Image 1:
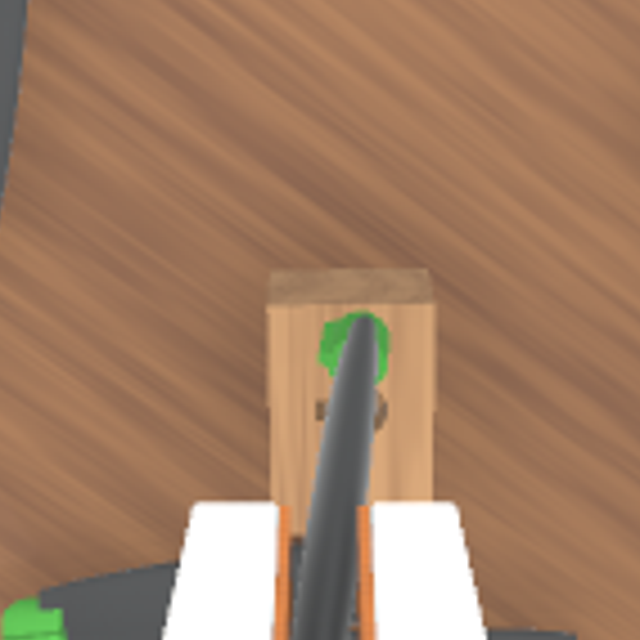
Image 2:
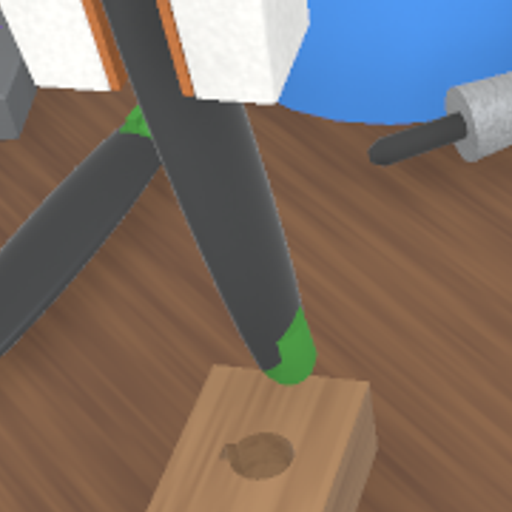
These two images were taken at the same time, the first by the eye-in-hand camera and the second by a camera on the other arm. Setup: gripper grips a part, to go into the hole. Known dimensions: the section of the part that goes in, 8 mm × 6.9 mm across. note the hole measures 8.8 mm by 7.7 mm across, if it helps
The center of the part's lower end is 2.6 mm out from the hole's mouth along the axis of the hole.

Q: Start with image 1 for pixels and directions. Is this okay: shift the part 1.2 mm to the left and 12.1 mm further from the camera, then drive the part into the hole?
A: No. Tilt the part's tail end 5.6 degrees to the right and 5.9 degrees nearer to the camera, pivoting on its tip. Twist it 10.7 degrees anticlockwise, as seen from its tail end. Then make that move, and push it straight in.

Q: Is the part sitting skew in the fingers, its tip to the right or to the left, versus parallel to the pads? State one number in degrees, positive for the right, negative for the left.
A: 5.3
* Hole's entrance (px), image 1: (356, 410)
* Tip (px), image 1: (362, 329)
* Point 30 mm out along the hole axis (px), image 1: (362, 547)
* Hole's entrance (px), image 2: (261, 455)
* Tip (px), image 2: (292, 369)
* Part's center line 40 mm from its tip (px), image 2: (183, 80)
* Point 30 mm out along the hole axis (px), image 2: (213, 242)
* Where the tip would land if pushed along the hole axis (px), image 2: (295, 385)
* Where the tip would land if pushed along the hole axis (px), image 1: (361, 320)
